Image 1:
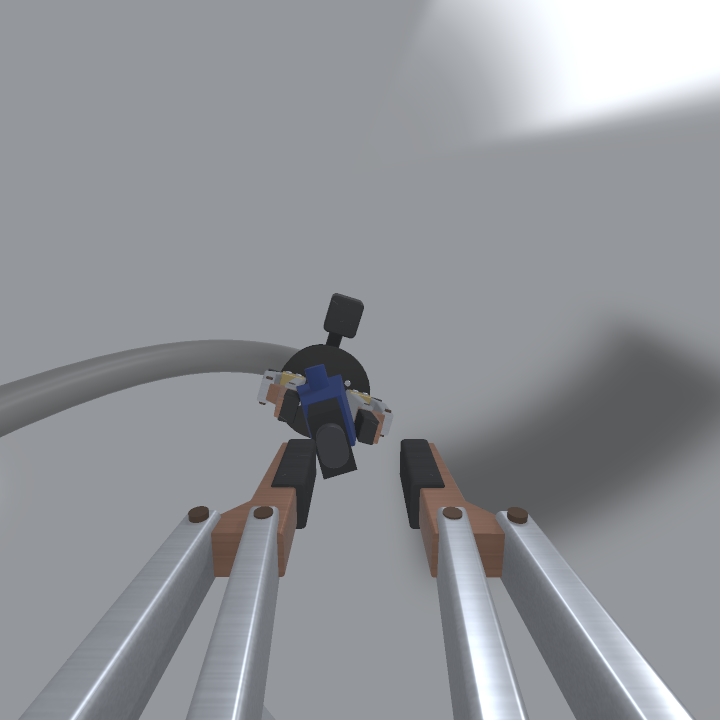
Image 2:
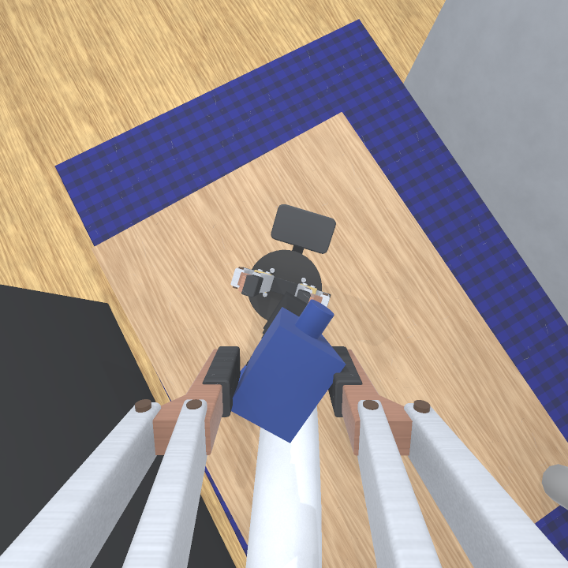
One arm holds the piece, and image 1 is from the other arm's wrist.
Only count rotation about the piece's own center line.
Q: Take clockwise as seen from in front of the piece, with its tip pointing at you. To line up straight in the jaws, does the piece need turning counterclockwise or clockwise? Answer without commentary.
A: Clockwise
